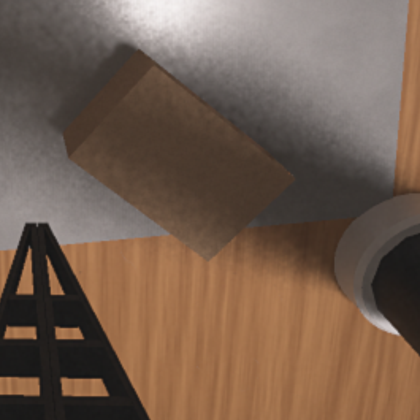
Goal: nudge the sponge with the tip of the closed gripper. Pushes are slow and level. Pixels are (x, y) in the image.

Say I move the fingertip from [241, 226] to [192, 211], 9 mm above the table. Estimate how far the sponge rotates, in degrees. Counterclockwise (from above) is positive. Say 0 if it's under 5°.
-13
